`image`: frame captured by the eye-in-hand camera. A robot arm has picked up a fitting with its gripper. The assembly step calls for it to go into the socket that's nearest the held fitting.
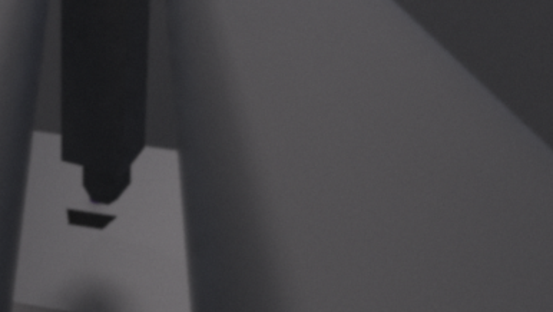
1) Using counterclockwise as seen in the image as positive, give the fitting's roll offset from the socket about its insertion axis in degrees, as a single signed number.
-10.0
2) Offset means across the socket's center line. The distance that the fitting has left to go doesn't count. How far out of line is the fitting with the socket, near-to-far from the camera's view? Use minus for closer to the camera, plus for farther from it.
-5.6 mm
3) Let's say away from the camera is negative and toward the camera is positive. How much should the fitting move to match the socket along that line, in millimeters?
-5.6 mm
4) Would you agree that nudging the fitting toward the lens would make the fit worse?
Yes
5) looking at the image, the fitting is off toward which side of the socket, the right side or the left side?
the right side
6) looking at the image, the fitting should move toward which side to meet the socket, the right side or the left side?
the left side
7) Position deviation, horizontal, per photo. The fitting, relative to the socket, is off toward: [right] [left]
Right
